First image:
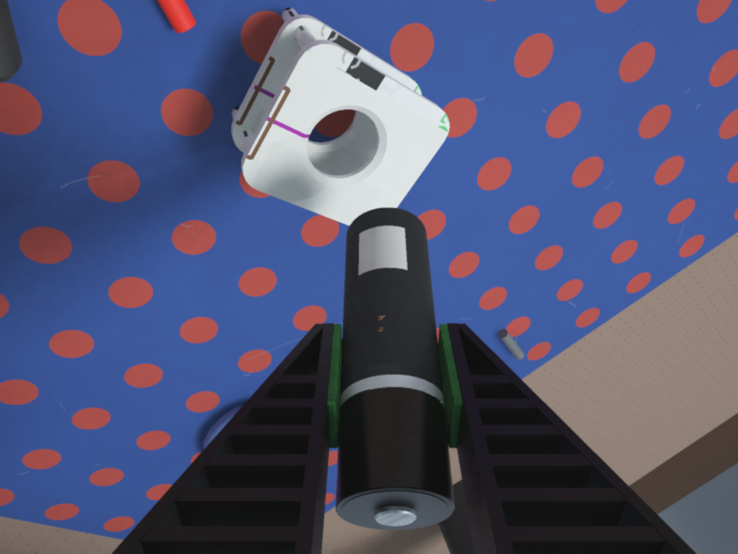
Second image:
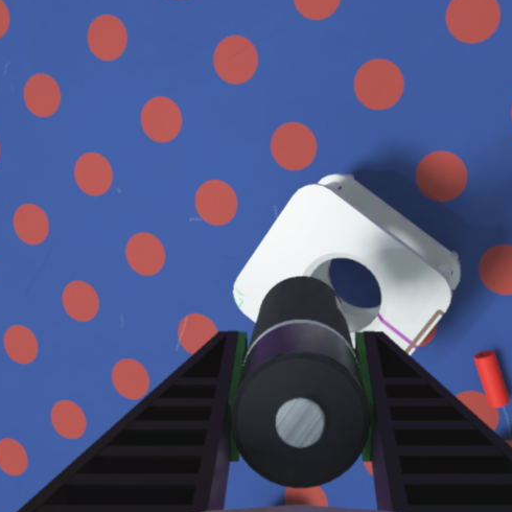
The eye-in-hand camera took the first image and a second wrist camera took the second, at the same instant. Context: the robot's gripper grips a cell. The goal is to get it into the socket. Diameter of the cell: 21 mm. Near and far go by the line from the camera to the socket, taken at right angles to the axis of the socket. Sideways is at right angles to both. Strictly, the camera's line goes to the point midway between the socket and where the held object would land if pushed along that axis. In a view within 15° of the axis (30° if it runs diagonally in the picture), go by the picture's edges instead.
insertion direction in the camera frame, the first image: [-0.31, -0.63, 0.71]
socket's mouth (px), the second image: (341, 297)
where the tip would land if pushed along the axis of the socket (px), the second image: (342, 277)
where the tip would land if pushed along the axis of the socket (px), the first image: (345, 165)
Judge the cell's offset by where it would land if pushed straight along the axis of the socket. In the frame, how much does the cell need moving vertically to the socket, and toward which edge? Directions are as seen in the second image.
5.9 mm, toward the bottom edge
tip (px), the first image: (386, 236)
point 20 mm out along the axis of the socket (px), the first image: (365, 181)
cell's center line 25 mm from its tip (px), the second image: (301, 344)
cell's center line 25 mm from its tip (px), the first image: (388, 311)
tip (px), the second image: (301, 318)
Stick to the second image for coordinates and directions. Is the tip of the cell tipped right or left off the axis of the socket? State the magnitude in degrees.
18° left
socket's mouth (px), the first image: (345, 148)
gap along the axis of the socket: 38.6 mm
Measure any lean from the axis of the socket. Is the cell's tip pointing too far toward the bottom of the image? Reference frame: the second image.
Yes
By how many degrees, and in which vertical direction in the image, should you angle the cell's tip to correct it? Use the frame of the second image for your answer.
6° up
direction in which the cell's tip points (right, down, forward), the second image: [0.00, -0.04, 1.00]
